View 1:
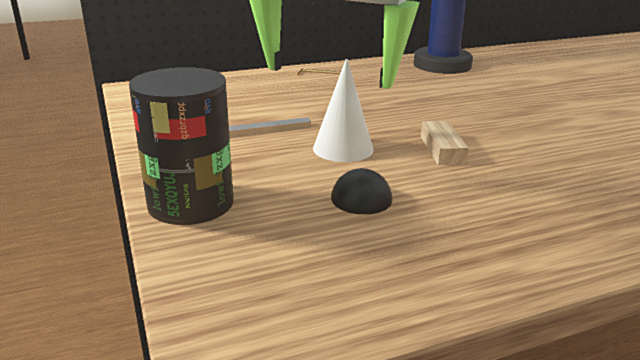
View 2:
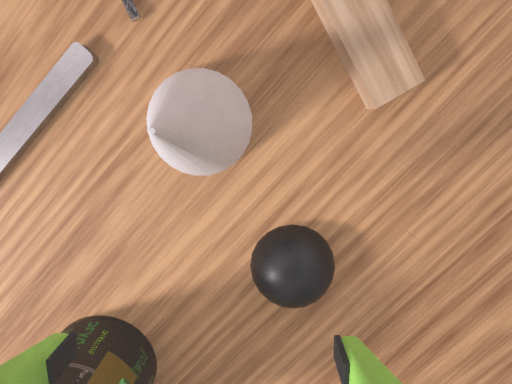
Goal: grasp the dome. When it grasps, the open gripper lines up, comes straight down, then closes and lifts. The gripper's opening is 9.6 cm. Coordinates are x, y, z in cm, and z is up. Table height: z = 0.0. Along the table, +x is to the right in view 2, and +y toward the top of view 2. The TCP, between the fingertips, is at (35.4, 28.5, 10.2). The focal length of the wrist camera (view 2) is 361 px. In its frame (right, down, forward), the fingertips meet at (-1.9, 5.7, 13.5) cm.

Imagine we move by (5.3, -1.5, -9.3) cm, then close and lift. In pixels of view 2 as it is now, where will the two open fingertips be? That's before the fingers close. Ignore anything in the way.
(236, 272) and (388, 273)

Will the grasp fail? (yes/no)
no
